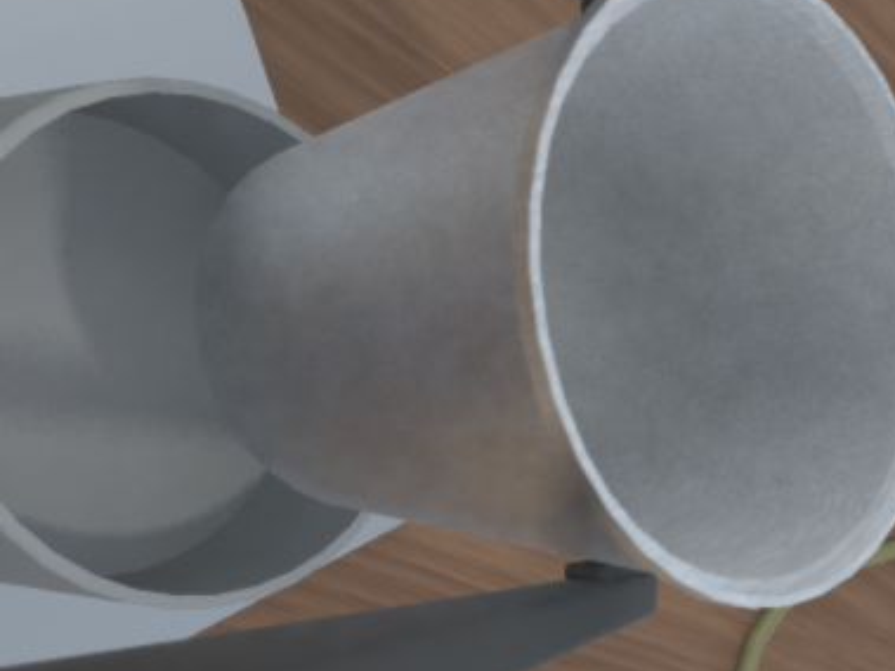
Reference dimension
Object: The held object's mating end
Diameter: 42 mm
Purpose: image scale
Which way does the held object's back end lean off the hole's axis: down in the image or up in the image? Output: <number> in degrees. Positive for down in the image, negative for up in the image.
-3
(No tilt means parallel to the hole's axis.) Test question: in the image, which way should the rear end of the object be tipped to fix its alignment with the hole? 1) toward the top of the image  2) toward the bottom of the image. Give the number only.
2
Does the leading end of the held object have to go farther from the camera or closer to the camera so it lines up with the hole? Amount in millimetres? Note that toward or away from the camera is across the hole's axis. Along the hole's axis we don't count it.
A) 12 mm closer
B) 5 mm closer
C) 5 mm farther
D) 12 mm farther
A
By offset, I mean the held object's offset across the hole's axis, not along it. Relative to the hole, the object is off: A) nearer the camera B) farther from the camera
B
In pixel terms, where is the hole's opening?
[207, 350]
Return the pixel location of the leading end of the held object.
[367, 328]
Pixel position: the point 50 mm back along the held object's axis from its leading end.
[693, 297]
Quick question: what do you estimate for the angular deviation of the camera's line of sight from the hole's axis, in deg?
32 deg
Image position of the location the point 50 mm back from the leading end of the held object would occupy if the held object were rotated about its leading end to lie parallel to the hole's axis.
[697, 327]
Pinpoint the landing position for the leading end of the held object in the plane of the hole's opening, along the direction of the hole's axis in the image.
[303, 328]
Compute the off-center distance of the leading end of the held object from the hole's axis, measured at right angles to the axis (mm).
13 mm
